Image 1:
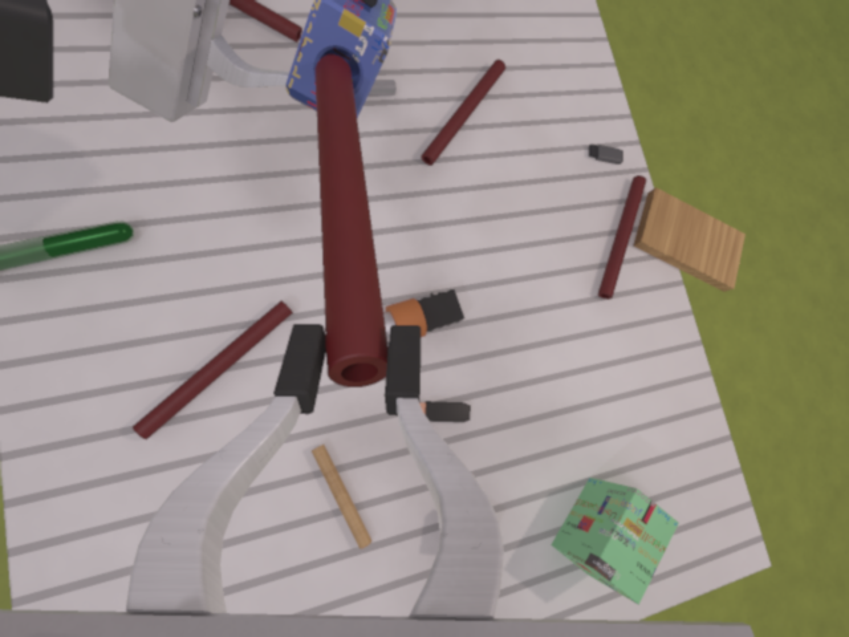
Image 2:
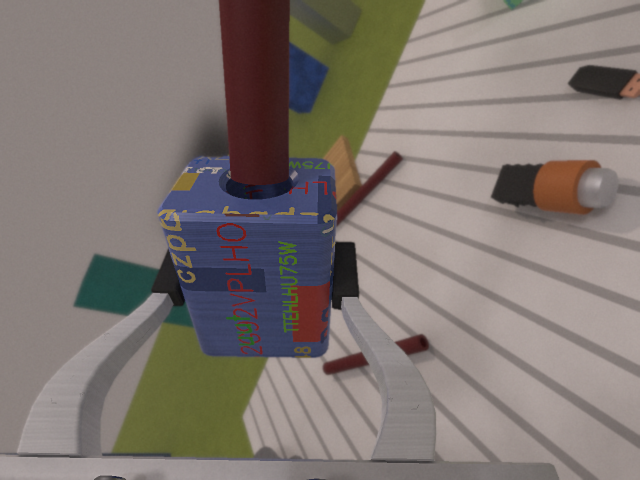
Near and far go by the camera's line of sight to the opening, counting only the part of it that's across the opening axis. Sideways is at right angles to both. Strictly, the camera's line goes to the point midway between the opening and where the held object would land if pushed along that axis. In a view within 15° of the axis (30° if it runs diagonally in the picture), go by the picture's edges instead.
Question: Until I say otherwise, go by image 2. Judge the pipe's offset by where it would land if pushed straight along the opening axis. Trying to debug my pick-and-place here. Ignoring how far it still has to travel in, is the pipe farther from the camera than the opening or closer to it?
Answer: Closer
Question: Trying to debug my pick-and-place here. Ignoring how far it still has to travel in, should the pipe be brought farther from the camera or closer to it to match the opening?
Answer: Farther
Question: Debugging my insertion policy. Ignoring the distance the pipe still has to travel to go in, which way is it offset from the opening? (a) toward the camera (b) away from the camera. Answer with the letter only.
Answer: a
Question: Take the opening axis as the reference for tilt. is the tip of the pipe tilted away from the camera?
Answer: no
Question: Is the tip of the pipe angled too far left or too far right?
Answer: Too far left
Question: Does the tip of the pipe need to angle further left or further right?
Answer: Further right
